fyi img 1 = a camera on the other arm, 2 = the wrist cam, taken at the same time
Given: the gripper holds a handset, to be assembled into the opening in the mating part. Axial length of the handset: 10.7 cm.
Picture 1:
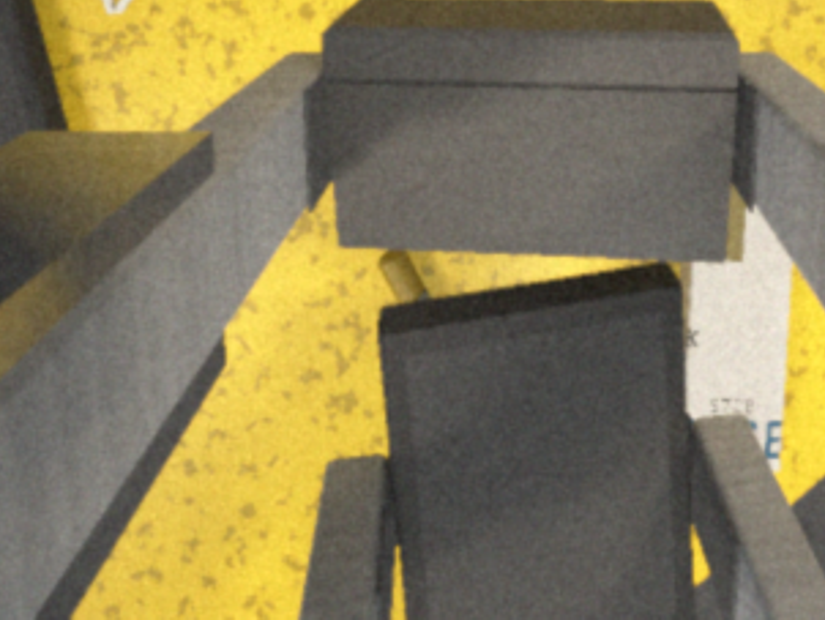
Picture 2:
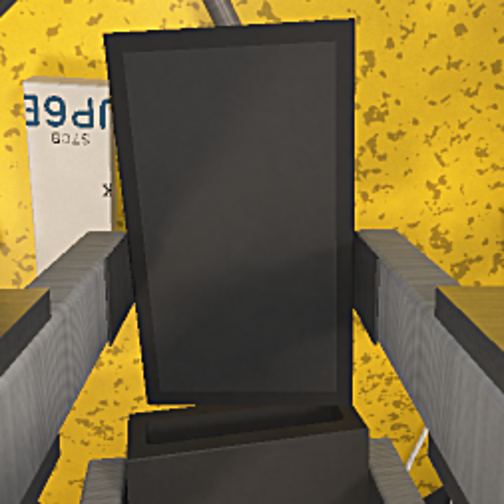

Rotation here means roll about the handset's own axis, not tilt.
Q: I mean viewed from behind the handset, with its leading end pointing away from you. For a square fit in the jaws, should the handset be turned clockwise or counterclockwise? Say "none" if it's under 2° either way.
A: Counterclockwise

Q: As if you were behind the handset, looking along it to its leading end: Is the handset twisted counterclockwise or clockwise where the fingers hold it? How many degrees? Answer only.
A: 3° clockwise

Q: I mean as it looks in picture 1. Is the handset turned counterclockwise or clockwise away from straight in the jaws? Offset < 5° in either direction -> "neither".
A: neither
